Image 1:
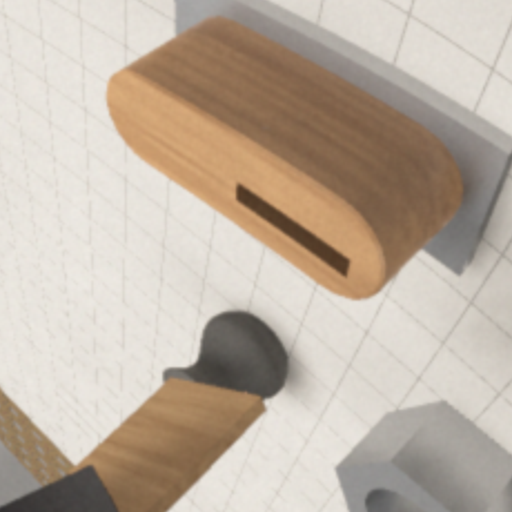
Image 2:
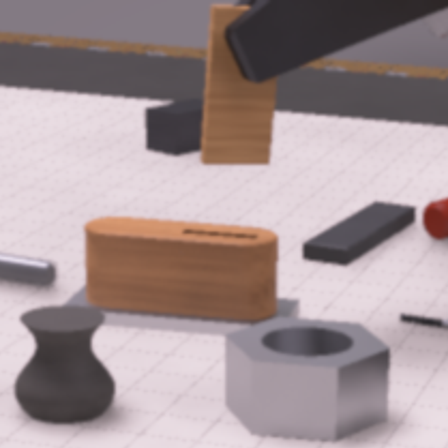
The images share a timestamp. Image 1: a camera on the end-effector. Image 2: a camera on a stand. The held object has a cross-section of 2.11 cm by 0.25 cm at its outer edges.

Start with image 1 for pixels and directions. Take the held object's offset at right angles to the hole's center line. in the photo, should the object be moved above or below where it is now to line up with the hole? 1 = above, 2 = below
1
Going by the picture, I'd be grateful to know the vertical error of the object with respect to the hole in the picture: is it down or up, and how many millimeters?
Down, 11.4 mm
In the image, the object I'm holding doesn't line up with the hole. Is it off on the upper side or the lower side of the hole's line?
lower
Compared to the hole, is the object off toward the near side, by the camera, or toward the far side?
Toward the far side, 8.1 mm.
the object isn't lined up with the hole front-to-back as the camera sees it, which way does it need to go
forward, toward the camera
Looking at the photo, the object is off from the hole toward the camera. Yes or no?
No
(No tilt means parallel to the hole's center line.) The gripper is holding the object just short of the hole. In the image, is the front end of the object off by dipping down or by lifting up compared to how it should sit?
up
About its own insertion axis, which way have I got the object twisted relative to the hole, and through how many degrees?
Counterclockwise, through 37 degrees.
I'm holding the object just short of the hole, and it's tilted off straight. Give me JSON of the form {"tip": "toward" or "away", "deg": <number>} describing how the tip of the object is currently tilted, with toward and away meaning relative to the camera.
{"tip": "away", "deg": 3}
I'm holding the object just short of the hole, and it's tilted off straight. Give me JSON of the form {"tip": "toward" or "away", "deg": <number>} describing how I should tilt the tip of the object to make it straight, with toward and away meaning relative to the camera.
{"tip": "toward", "deg": 3}
